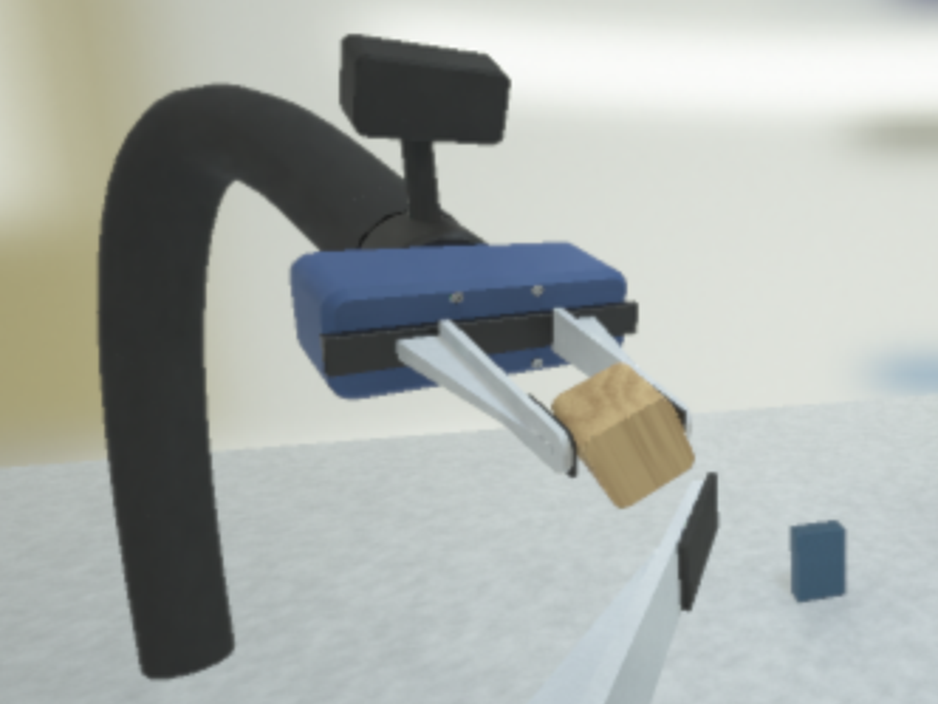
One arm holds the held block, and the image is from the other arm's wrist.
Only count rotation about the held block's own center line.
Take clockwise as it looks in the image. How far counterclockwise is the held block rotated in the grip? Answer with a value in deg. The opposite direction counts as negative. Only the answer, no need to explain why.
25

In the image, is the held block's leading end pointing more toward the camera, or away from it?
toward
